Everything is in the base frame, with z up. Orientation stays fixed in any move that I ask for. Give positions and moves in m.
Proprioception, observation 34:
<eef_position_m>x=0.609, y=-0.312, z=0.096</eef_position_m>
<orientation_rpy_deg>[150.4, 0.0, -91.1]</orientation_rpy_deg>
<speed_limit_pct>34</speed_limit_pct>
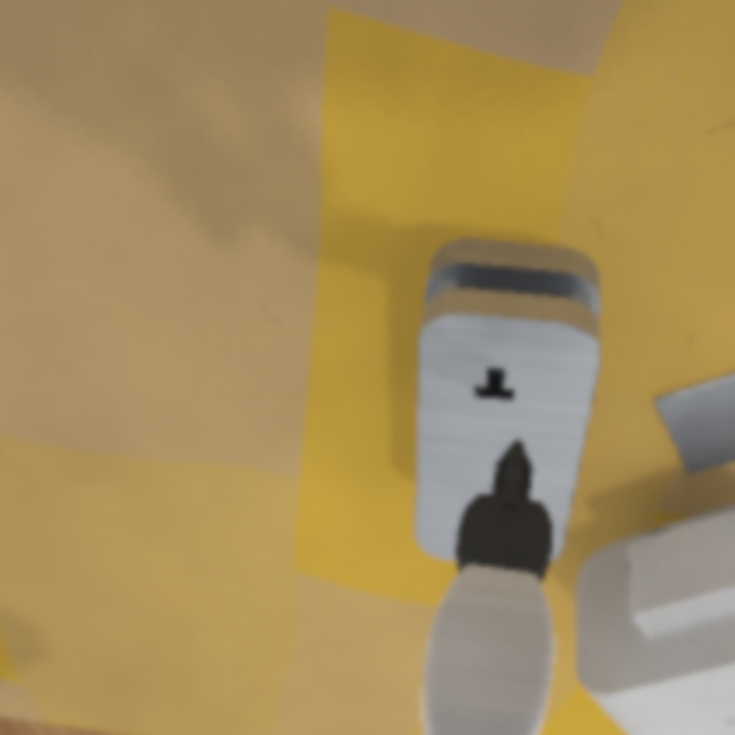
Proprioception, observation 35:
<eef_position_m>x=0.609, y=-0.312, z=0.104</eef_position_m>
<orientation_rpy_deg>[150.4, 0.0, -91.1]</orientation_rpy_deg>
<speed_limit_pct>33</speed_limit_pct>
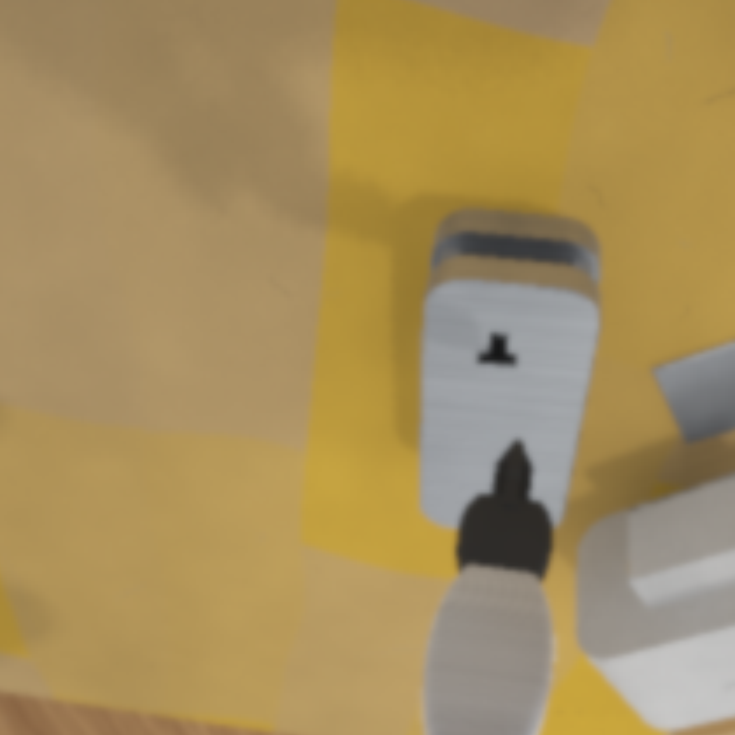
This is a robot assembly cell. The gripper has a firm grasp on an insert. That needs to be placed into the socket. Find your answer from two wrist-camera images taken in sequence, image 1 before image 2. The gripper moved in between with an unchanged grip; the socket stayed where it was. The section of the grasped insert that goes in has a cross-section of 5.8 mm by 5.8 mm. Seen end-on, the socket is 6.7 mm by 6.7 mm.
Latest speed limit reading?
33%
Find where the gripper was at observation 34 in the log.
x=0.609, y=-0.312, z=0.096
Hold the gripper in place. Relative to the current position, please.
x=0.000, y=0.000, z=0.000
